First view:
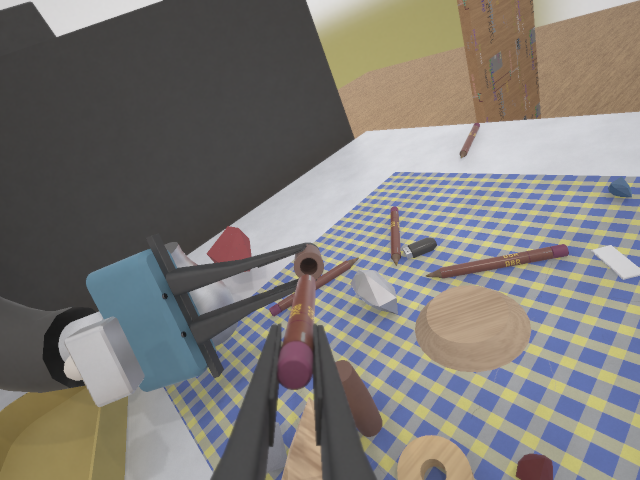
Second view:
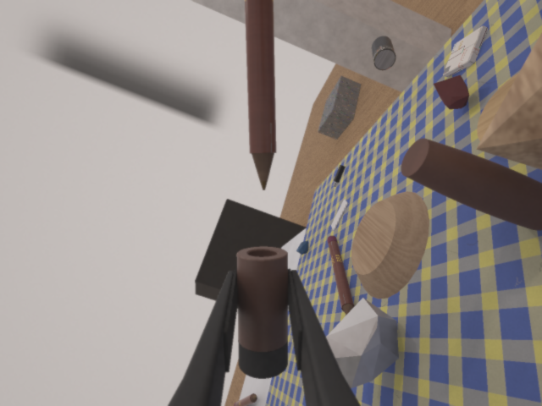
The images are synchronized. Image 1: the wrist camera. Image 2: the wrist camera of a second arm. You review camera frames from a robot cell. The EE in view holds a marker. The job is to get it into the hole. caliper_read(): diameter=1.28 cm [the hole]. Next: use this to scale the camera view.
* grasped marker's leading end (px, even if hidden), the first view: (307, 277)
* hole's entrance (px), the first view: (308, 266)
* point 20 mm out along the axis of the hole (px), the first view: (309, 273)
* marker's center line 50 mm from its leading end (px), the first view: (304, 301)
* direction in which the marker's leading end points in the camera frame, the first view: [0.00, -0.13, 0.99]
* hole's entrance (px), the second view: (262, 252)
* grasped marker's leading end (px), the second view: (263, 190)
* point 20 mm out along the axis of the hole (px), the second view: (262, 206)
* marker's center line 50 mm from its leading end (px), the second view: (260, 62)
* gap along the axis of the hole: 26.9 mm
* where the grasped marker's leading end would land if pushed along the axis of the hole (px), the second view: (264, 253)
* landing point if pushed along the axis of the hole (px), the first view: (306, 268)
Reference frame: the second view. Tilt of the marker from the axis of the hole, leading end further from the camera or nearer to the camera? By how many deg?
further, 3°
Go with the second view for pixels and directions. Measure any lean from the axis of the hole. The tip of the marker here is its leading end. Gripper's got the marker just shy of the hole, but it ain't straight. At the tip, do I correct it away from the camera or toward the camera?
Toward
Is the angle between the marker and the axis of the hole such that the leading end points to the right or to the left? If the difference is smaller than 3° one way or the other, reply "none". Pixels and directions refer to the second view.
none
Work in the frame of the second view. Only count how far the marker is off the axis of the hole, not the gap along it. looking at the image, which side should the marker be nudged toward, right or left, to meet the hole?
left
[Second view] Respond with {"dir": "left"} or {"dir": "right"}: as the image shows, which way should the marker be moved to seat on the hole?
{"dir": "left"}
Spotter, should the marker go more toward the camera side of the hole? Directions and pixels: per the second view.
No
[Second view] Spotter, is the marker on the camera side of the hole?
Yes
